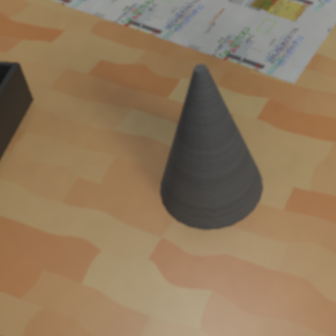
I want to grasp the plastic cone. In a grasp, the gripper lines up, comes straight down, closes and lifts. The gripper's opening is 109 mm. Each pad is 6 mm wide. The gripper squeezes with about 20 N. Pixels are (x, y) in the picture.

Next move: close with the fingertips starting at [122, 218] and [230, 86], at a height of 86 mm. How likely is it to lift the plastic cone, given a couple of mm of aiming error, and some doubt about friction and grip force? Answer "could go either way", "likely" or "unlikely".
unlikely
